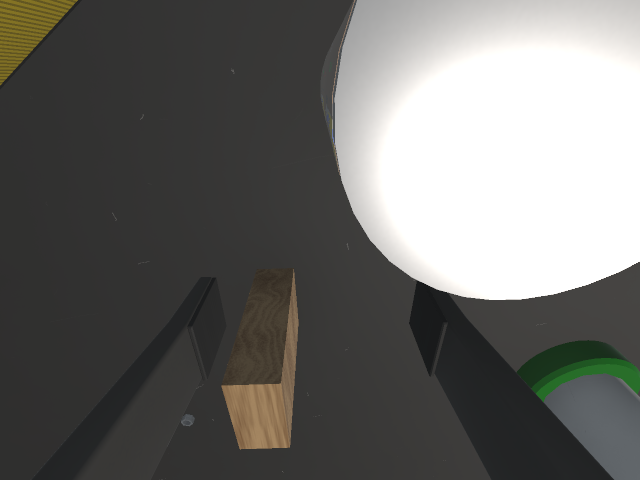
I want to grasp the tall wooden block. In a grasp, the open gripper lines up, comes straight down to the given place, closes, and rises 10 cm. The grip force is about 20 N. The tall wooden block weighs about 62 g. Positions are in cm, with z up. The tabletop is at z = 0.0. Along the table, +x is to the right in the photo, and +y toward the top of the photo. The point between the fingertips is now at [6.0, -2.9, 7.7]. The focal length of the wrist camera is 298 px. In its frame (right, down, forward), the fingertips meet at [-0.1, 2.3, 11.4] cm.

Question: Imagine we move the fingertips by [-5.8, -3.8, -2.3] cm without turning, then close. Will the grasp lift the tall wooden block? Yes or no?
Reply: No
